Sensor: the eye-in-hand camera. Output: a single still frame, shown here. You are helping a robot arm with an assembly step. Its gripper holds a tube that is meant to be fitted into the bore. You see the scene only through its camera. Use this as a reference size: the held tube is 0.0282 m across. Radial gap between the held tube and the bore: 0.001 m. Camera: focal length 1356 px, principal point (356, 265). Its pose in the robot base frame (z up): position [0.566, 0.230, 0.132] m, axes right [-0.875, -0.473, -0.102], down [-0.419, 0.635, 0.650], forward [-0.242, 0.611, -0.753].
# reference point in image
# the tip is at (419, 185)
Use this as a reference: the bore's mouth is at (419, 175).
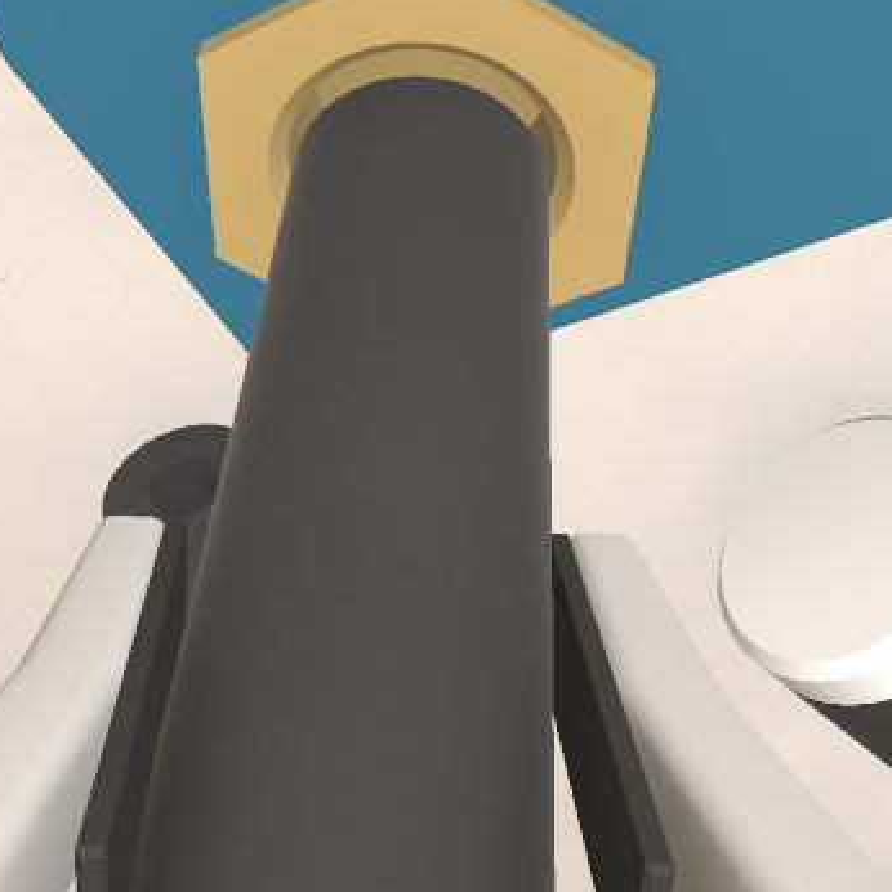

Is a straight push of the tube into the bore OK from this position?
Yes. It's lined up and straight, so slide it straight in.

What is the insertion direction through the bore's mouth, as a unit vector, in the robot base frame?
[0.00, 0.00, -1.00]

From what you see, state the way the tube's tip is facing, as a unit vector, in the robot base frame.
[0.00, 0.01, -1.00]
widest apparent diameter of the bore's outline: 271 px
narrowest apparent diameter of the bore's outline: 217 px
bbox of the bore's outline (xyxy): [285, 59, 556, 277]
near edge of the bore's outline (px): (432, 60)
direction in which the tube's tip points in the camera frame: [0.10, -0.64, 0.76]
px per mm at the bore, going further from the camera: 7.2
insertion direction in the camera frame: [0.10, -0.65, 0.75]
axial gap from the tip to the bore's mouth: 1.7 mm
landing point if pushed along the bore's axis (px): (420, 176)
